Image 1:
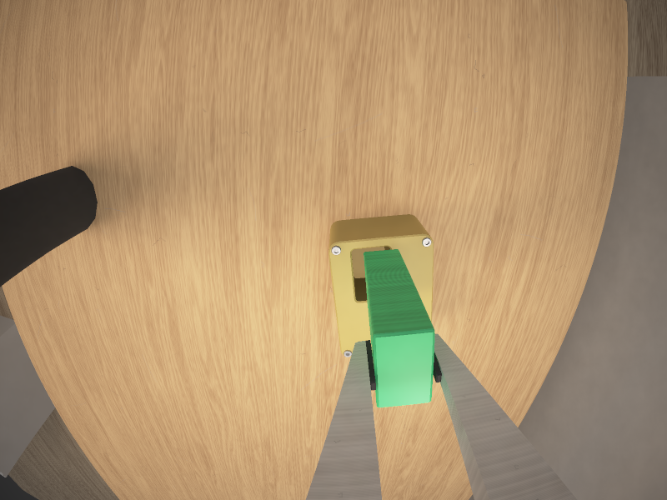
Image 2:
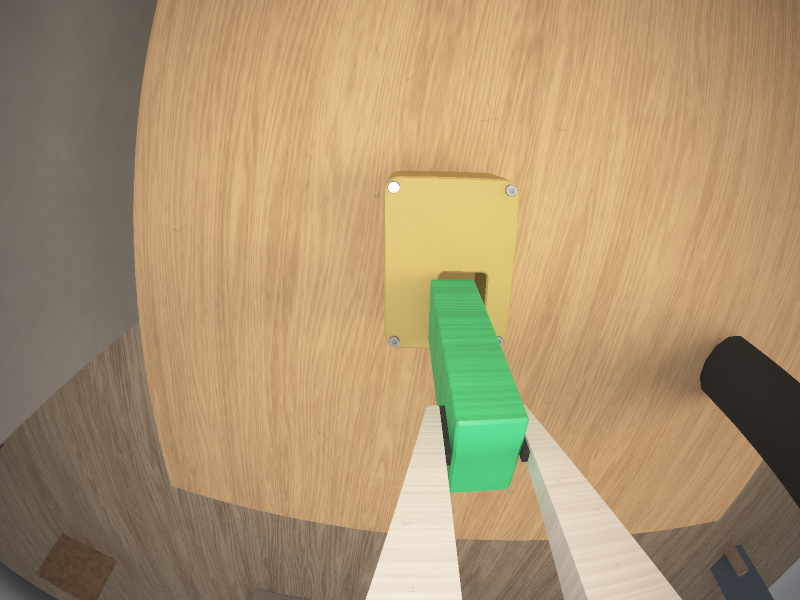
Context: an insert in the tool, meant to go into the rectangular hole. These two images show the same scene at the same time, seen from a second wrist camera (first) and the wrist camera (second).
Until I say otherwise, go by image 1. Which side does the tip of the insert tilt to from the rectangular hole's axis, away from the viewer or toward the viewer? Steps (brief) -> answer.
Tip at (382, 276)
50 mm back along its center line: (390, 309)
If it were straight, that would be at (393, 316)
The difference has a component of 7.3 px toward the viewer
At about 1.51 px/mm, that's 7.3 / 1.51 = 4.8 mm
Its tail end leans asin(4.8 / 50) = 6° that way, so its tip points away from the viewer
Answer: away
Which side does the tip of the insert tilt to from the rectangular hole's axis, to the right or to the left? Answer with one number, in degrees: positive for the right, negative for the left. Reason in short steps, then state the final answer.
Tip at (382, 276)
50 mm back along its center line: (390, 309)
If it were straight, that would be at (393, 316)
The difference has a component of 1.1 px to the left
At about 1.83 px/mm, that's 1.1 / 1.83 = 0.6 mm
Its tail end leans asin(0.6 / 50) = 1° that way, so its tip points to the right
Answer: +1
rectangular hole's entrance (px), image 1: (372, 275)
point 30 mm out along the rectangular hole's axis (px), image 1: (376, 296)
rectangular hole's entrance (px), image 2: (461, 307)
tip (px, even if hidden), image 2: (450, 310)
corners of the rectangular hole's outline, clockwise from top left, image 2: (439, 272), (487, 273), (481, 339), (436, 339)
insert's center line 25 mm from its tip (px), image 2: (456, 333)
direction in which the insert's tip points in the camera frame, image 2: [-0.02, -0.46, 0.89]
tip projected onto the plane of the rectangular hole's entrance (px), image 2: (449, 307)
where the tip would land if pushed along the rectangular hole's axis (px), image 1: (382, 274)
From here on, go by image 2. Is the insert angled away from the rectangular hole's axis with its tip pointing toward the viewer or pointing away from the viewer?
toward
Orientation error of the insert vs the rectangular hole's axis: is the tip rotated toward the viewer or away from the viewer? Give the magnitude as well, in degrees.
6 deg toward
